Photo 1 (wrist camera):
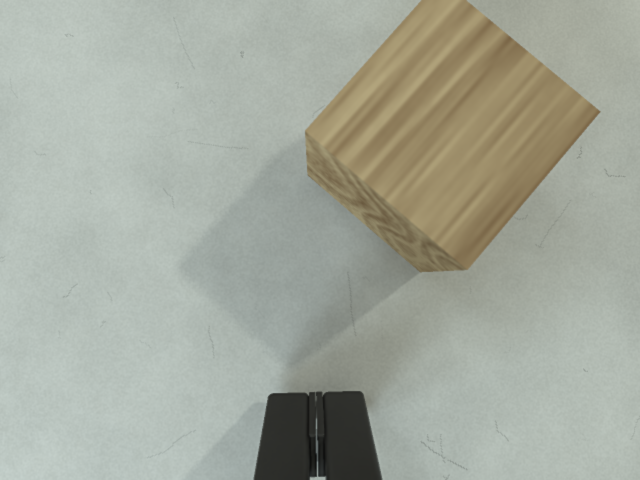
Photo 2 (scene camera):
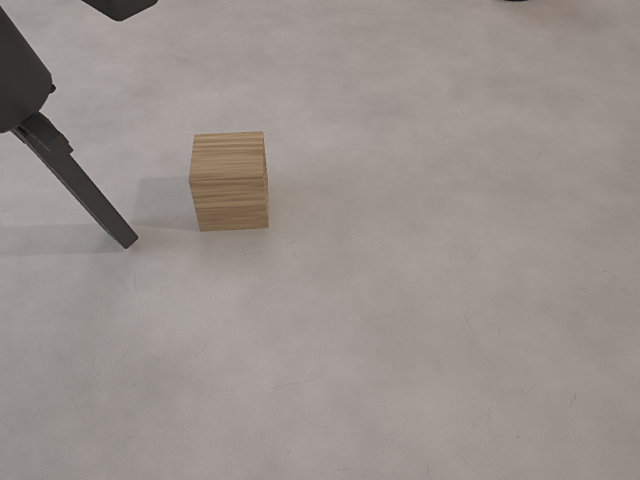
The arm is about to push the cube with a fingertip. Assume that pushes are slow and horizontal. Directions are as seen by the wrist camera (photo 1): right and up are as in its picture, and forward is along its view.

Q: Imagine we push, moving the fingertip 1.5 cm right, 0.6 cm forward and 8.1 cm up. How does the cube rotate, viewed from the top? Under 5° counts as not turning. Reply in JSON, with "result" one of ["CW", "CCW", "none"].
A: {"result": "CW"}
